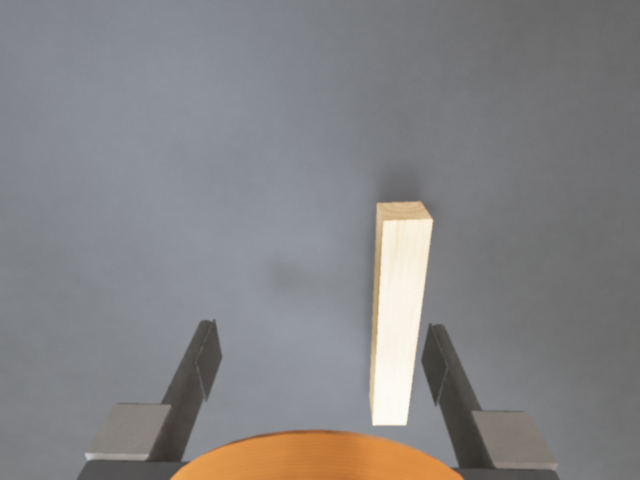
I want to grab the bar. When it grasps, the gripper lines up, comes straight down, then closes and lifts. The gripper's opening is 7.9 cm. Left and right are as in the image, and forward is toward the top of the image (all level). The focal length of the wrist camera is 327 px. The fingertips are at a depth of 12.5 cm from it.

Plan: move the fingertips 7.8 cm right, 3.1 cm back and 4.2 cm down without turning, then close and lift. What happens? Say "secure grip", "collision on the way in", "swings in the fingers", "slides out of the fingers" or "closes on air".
collision on the way in

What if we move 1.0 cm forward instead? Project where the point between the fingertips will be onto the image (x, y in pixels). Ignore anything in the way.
(321, 321)

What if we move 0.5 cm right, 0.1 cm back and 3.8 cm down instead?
(331, 282)

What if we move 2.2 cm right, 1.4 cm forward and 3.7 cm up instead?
(404, 409)

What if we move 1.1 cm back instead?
(321, 360)

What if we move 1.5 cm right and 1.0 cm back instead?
(358, 358)

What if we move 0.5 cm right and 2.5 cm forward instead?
(336, 288)
